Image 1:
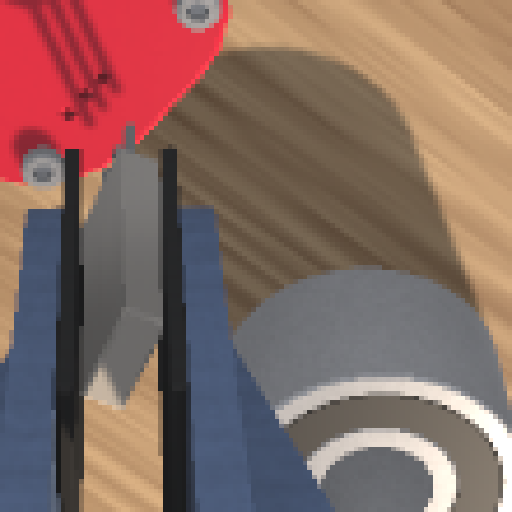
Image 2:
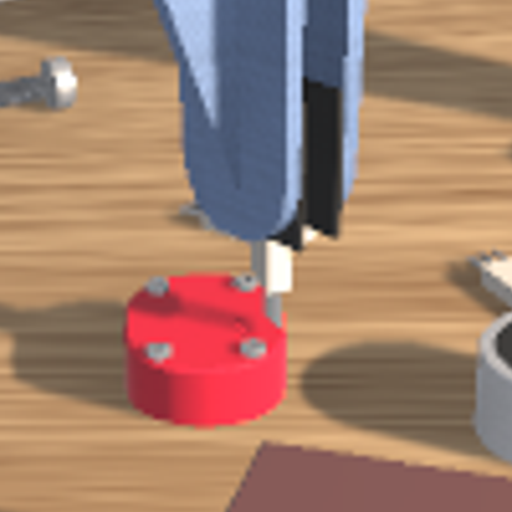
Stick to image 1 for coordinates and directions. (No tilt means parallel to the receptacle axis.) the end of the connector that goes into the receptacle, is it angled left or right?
left
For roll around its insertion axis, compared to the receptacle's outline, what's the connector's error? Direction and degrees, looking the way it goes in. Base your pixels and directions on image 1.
Counterclockwise 15°
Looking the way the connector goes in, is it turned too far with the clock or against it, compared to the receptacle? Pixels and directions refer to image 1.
Against it
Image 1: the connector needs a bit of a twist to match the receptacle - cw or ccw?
cw
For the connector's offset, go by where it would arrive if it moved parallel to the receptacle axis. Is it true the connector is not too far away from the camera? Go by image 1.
No
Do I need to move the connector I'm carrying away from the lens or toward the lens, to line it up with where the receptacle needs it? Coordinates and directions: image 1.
I need to move it toward the lens.
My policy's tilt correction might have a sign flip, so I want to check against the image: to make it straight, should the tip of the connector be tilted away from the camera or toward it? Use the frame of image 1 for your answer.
The tip should be tilted toward the camera.
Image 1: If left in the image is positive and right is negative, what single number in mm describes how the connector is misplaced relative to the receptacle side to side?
-3.2 mm
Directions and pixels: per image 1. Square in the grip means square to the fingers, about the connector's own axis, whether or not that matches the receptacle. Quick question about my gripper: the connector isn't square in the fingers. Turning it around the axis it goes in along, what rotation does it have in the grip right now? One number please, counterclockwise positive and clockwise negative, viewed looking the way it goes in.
-24°
